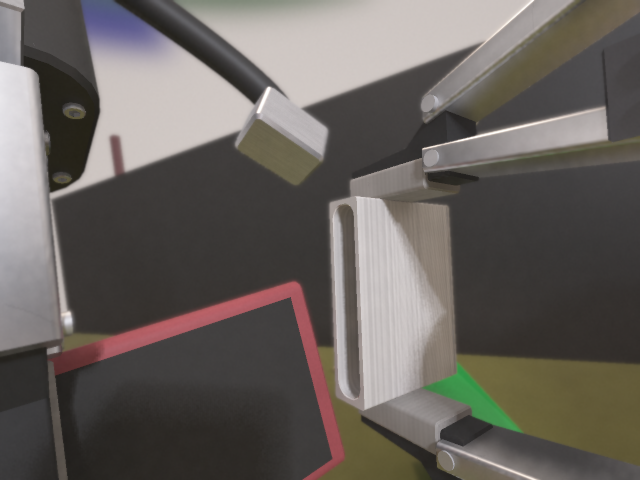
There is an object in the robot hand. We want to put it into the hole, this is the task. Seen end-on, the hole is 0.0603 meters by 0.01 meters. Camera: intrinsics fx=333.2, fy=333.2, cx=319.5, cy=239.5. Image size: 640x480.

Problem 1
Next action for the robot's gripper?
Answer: Tilt the object's back end 10.1 degrees up in the image and 5.8 degrees towards the camera, pivoting on its tip. Twist it 6.6 degrees clockwise, as seen from its back end. Shift the object 19 mm up in the image and 14 mm towards the camera. Then push it straight in.
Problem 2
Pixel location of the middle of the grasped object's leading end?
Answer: [318, 368]
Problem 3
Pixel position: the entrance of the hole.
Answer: [345, 300]
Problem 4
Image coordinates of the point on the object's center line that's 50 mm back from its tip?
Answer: [148, 451]
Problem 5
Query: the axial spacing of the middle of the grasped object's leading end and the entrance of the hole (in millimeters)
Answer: 6 mm
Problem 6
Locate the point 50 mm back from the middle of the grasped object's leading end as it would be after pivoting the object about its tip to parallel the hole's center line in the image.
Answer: [145, 415]
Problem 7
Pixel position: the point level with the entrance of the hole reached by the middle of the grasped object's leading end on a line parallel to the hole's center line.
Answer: [332, 364]
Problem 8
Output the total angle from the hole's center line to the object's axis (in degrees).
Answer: 11.7 degrees
